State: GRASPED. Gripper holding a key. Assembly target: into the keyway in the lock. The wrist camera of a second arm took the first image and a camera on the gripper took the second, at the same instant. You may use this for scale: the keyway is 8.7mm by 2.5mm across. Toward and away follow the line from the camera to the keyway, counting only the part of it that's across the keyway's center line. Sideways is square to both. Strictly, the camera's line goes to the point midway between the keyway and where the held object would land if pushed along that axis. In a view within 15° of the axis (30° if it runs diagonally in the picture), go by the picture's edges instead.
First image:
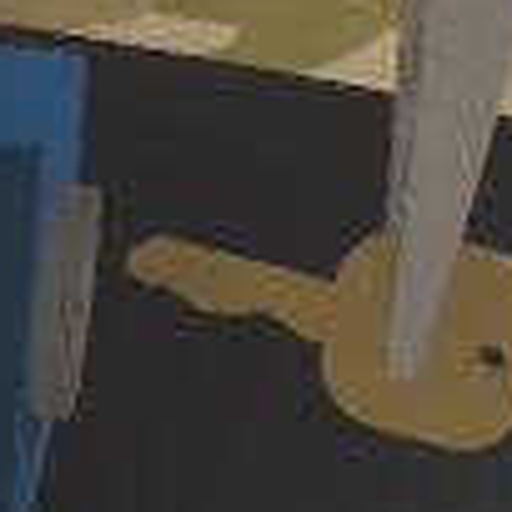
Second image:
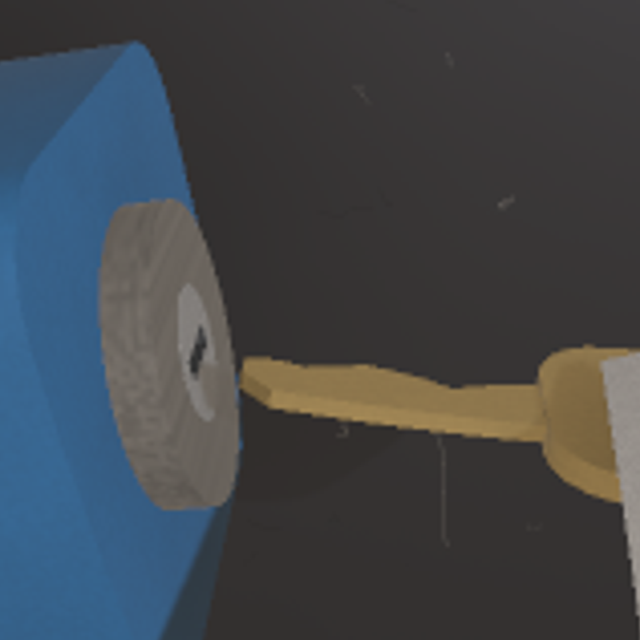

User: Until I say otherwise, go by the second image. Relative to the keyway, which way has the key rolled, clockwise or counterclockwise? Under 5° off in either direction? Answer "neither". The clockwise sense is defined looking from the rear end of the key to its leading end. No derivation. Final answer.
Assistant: neither

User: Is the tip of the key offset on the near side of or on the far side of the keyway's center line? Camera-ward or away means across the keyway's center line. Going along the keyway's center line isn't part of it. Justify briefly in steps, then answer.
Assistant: The second image: leading end at (242,372), keyway at (197,352)
The first image: leading end at (129,260), keyway at (84,302)
Let g be the gap along the axis, d the offset away from the second image's camera, and s the offset downward in the second image
s ≈ 2.5 mm
In the second image it looks 3.8 mm out along the axis: 0.97 g + 0.24 d = 3.8
In the first image it looks -6.3 mm across the axis (down is positive): 1.0 d + 0.02 s = -6.3
Solving: g = 5.5 mm, d = -6.4 mm
Final answer: Near side

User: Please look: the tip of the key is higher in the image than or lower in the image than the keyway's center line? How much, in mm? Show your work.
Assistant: Leading end at (242,372), keyway at (197,352)
Gap along the axis ≈ 5.5 mm
Pushed straight in, it lands at (185,379)
Its miss has a component of 25.5 px toward the bottom of the picture
Scale that way ≈ 10.1 px/mm
Offset = 25.5 / 10.1 = 2.5 mm
Final answer: 2.5 mm lower

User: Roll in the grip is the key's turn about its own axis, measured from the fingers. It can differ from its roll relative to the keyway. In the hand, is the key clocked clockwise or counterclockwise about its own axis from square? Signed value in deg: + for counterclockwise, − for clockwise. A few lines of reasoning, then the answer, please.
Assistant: Across its leading end, its midline runs from (241,381) to (243,364)
Square in the fingers, that would run from (241,381) to (243,364)
So it's rolled about 0°
Final answer: 0

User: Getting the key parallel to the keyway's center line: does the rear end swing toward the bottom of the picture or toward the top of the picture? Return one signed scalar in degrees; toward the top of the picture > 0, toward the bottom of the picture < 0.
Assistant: +17

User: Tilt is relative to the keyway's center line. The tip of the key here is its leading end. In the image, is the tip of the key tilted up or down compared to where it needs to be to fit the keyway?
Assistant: up
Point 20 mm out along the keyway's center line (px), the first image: (231,319)
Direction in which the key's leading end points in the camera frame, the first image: [-0.87, -0.22, 0.43]
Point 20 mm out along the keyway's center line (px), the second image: (397,324)
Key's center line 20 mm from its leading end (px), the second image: (456,404)
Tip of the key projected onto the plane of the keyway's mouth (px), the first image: (88,255)
